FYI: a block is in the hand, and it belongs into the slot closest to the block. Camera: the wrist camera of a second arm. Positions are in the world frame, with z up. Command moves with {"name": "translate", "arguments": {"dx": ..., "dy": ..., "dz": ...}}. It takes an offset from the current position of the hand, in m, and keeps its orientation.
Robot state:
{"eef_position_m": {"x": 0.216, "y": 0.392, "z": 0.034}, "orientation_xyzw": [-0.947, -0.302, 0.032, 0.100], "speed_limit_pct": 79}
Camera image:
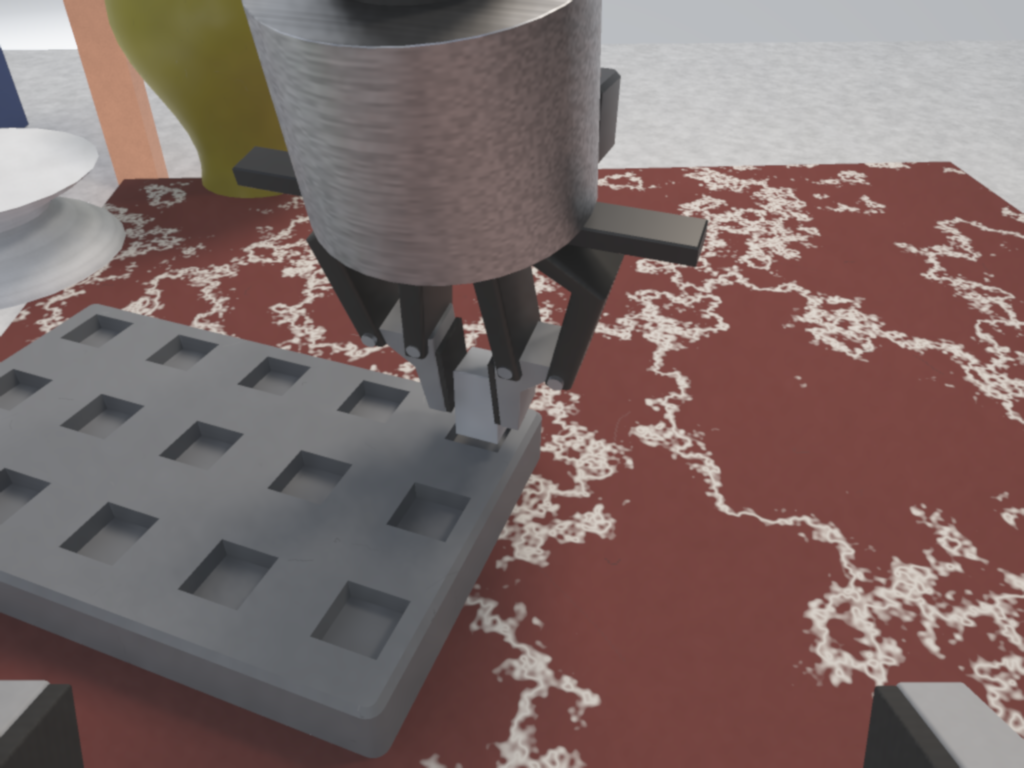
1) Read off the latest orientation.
[-0.947, -0.302, 0.032, 0.100]

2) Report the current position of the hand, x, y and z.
{"x": 0.216, "y": 0.392, "z": 0.034}
